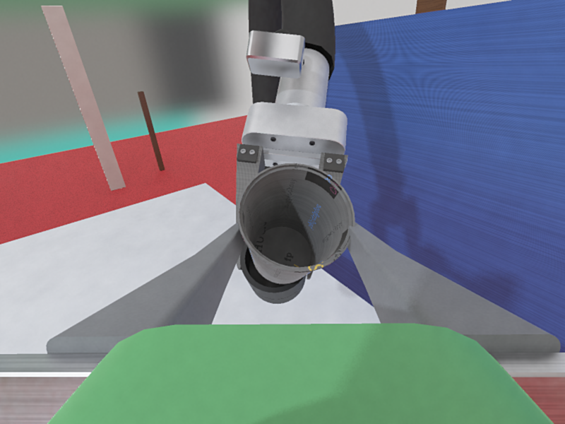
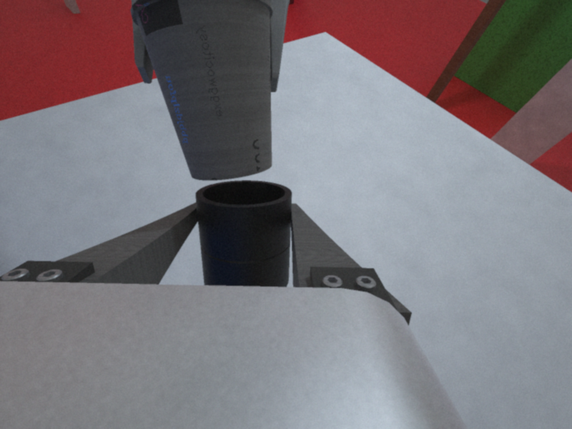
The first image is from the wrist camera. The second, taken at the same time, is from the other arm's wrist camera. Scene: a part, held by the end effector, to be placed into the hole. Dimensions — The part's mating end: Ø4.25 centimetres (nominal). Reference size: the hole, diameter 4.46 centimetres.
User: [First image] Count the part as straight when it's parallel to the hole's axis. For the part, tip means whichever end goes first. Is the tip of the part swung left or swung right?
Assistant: It's swung left.
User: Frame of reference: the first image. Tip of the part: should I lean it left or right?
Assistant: Right.
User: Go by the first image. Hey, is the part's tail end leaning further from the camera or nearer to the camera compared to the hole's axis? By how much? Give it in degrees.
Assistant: 0.9° nearer
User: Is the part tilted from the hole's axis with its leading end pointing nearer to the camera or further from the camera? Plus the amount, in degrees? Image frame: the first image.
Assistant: 0.9° further
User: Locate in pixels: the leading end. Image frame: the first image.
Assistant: (282, 253)
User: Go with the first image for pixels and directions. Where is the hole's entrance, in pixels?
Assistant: (274, 257)
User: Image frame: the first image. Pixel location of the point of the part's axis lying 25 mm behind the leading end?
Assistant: (286, 242)
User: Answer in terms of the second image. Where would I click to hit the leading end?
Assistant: (232, 169)
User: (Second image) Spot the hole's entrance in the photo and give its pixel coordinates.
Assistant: (244, 191)
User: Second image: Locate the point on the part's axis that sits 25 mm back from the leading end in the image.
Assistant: (223, 120)
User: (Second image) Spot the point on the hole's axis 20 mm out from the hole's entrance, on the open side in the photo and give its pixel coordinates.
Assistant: (243, 154)
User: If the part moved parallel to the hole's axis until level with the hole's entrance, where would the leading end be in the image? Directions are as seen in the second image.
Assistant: (233, 191)
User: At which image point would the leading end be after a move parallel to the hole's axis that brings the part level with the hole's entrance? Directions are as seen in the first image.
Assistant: (282, 258)
